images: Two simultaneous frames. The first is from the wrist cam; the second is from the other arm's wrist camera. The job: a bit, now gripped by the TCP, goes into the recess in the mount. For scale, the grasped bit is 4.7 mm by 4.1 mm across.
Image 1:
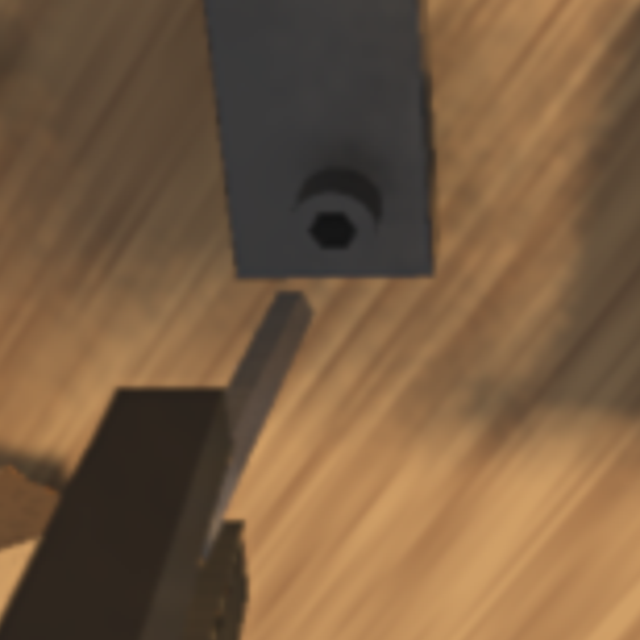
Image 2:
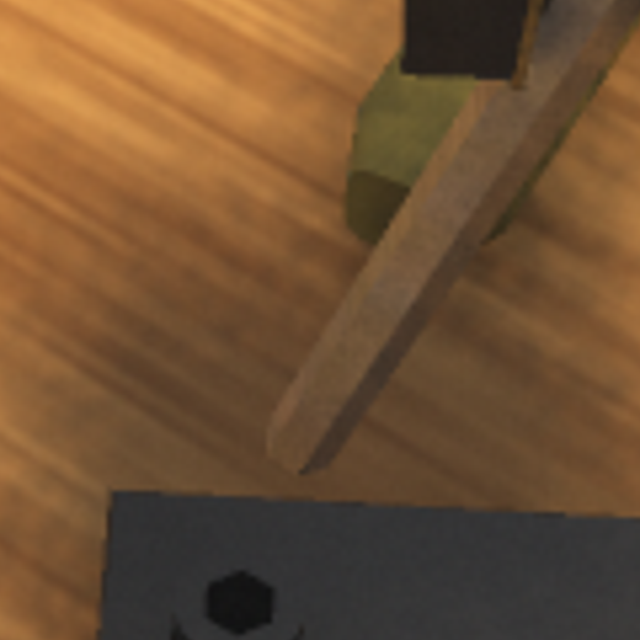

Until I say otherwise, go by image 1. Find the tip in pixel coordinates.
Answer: (290, 311)
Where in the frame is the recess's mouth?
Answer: (333, 230)
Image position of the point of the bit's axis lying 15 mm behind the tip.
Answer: (259, 376)
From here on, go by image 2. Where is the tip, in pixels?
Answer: (296, 446)
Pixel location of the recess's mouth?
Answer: (239, 602)
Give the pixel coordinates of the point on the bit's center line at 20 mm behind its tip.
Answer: (423, 253)
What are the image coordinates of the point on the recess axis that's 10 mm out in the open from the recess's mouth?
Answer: (246, 524)
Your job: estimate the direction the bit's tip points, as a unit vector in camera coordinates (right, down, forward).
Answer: [-0.23, 0.41, 0.89]
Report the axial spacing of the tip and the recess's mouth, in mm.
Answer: 17.3 mm
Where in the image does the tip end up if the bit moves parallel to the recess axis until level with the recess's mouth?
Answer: (280, 590)
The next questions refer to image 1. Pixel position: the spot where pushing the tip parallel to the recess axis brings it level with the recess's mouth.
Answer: (319, 209)
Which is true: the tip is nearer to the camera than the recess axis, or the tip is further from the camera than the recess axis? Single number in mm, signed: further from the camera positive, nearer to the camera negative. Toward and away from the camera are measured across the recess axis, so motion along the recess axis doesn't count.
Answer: -2.2
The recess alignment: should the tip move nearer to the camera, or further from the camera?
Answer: Further
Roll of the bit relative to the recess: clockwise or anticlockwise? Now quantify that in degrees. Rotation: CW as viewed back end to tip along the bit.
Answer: 0°
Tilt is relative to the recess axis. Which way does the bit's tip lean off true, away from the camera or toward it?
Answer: Away
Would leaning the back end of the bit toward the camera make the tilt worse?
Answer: Yes
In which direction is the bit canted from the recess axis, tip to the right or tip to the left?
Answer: Right
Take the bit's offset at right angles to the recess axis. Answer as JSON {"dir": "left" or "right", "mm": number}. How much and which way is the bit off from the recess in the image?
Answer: {"dir": "left", "mm": 1.9}
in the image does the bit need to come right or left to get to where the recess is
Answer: right
